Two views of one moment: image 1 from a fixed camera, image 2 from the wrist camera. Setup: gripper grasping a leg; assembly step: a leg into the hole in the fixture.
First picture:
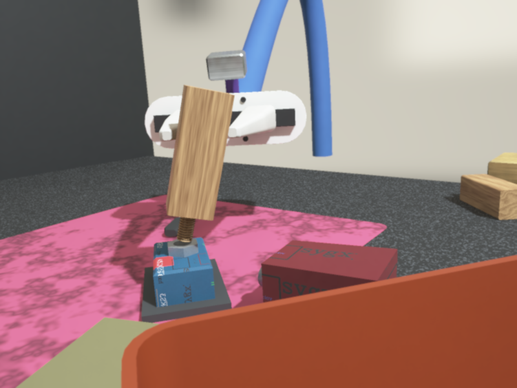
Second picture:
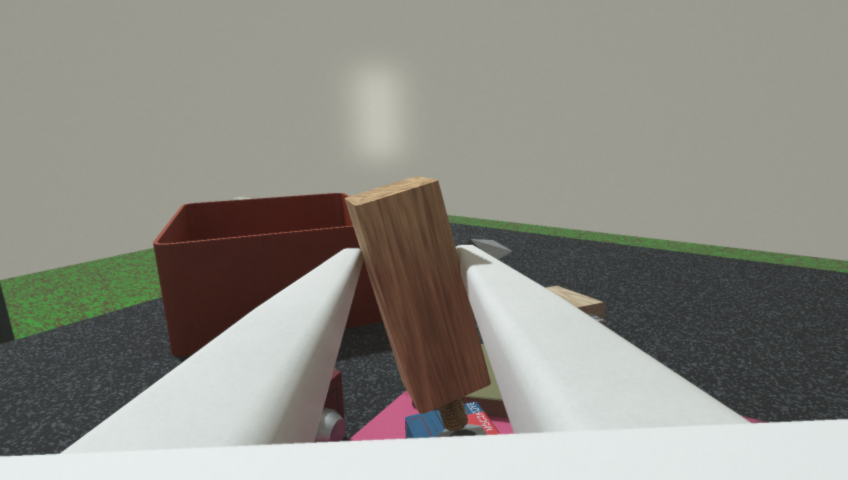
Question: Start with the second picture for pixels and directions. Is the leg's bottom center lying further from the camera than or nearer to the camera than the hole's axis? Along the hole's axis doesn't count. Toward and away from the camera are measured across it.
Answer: further
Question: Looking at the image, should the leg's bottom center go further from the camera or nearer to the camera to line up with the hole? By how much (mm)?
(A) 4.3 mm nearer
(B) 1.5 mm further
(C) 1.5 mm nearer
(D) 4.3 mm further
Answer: A
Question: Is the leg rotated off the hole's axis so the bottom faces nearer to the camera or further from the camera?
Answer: further
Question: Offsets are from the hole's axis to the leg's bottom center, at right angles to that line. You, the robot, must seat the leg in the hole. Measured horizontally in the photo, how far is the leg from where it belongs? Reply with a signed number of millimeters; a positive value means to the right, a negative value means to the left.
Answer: -3.1 mm
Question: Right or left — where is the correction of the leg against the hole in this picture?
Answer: Right
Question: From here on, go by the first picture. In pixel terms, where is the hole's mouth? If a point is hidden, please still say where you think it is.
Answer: (182, 243)
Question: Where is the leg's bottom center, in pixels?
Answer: (184, 239)
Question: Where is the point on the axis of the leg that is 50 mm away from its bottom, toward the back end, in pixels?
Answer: (196, 161)
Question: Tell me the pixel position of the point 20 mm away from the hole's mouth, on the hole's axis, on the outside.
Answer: (179, 212)
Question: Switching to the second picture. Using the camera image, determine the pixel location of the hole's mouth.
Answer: (464, 439)
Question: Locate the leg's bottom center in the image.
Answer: (456, 422)
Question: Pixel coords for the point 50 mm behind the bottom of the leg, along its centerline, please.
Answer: (422, 305)
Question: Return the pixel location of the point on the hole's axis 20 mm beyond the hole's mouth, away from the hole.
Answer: (464, 391)
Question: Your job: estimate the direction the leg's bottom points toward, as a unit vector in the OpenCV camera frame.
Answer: [0.26, 0.93, 0.25]
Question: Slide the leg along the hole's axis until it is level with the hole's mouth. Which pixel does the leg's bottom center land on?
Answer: (456, 431)
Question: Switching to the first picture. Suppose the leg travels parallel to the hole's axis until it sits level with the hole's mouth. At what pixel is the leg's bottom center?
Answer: (185, 245)
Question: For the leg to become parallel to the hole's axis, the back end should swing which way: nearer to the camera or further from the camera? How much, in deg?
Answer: further, 3°
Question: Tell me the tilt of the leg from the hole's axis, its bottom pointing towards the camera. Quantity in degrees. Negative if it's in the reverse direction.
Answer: -3
